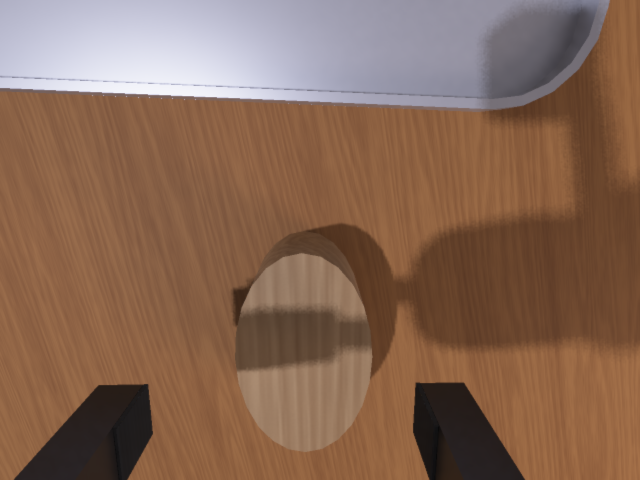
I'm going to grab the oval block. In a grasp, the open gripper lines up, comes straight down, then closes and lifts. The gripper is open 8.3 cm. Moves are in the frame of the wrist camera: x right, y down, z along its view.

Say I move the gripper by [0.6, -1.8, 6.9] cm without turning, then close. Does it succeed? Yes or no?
Yes
